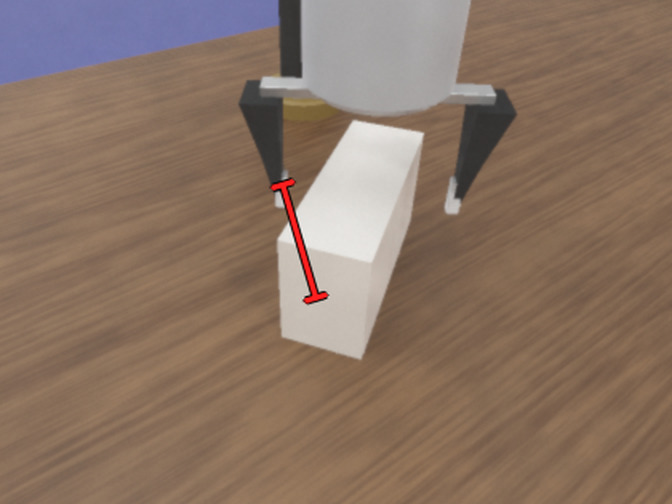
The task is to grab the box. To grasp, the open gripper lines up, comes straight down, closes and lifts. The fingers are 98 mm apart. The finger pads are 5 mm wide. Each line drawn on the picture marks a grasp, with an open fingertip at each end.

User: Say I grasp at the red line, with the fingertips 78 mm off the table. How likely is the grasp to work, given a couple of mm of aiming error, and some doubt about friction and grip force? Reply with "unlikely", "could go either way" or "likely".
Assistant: unlikely
